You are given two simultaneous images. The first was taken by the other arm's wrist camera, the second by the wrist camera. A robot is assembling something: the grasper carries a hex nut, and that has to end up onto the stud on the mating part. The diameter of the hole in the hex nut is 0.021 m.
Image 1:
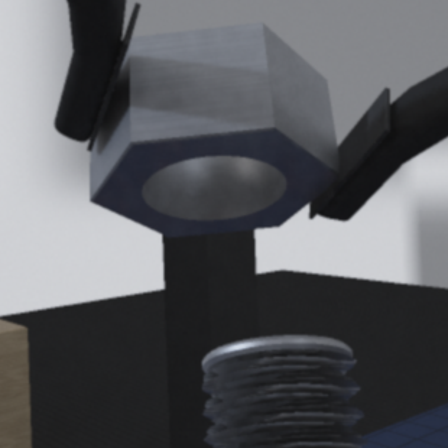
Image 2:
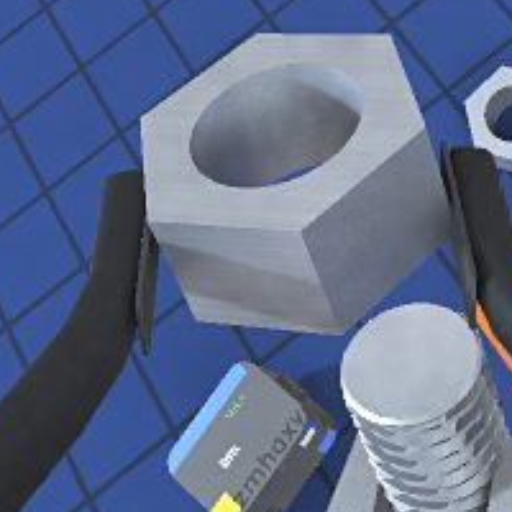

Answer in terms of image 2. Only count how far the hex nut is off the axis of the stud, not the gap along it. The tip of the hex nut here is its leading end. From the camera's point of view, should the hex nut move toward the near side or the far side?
Toward the near side.

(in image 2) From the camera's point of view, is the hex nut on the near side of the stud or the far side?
The far side.

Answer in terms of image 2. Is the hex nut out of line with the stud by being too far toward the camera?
No

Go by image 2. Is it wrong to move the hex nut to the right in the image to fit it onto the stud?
No
